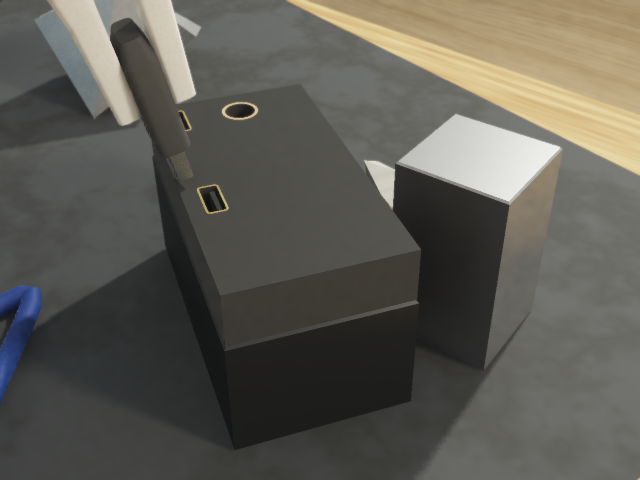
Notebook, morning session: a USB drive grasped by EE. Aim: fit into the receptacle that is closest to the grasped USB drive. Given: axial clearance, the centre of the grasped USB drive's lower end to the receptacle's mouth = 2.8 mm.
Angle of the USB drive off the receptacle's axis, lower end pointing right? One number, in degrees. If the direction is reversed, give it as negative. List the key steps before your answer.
Lower end at (180, 167)
30 mm back along its center line: (148, 87)
If it were straight, that would be at (168, 73)
The difference has a component of 21.6 px left
At about 3.79 px/mm, that's 21.6 / 3.79 = 5.7 mm
Its upper end leans asin(5.7 / 30) = 11° that way, so its lower end points right
Answer: 11
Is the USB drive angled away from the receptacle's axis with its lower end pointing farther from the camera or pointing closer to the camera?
farther
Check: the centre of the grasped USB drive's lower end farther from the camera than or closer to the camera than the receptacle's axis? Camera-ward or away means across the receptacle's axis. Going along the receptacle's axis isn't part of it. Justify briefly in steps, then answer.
Lower end at (180, 167), receptacle at (212, 198)
Gap along the axis ≈ 2.8 mm
Pushed straight in, it lands at (181, 175)
Its miss has a component of 26.2 px farther from the camera
Scale that way ≈ 1.91 px/mm
Offset = 26.2 / 1.91 = 13.7 mm
Answer: farther
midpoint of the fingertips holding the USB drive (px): (155, 105)
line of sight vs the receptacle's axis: 56 degrees
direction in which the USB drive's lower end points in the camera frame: [0.16, 0.65, 0.75]
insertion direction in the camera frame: [0.01, 0.80, 0.61]
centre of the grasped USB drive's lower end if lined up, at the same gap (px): (211, 190)
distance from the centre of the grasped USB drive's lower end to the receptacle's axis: 15.9 mm
